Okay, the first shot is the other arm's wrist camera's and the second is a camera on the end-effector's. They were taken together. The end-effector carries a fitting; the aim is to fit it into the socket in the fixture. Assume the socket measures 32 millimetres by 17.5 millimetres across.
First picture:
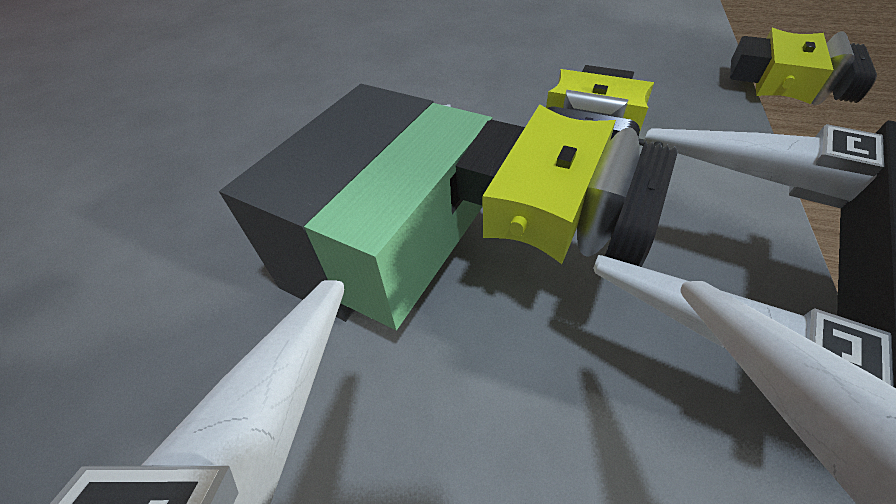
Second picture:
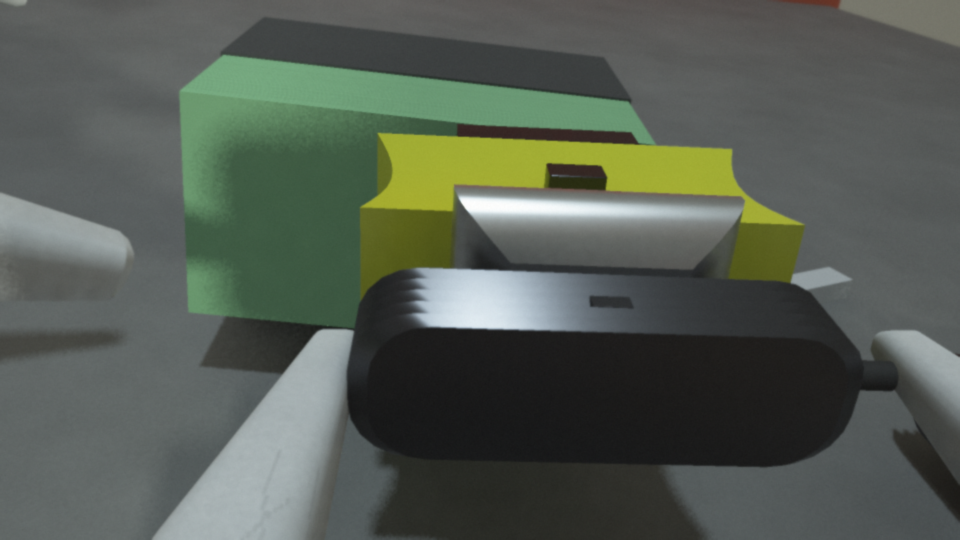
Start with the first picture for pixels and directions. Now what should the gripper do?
Twist the fitting 3 degrees clockwise, as seen from its tail end. Shift the fitting 6.6 mm toward the bottom of the picture and 4.1 mm away from the viewer. Then slide it straight in.

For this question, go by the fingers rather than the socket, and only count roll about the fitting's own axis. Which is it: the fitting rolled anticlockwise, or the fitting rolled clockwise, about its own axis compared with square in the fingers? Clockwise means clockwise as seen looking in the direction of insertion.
clockwise
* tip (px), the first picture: (472, 158)
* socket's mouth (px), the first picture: (469, 173)
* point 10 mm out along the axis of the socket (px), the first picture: (491, 180)
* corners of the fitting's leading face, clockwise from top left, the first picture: (487, 120), (487, 152), (458, 196), (455, 165)
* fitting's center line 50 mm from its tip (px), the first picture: (594, 190)
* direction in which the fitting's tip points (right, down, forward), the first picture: [-0.89, -0.32, 0.34]
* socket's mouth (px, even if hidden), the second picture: (527, 205)
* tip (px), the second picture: (539, 170)
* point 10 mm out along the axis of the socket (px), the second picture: (530, 226)
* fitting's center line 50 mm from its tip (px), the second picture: (578, 299)
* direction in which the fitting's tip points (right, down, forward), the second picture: [-0.04, -0.45, 0.89]
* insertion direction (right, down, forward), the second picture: [-0.01, -0.44, 0.90]
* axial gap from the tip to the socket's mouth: 0.9 mm
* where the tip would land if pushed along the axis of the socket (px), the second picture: (539, 168)
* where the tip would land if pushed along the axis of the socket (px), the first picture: (470, 157)
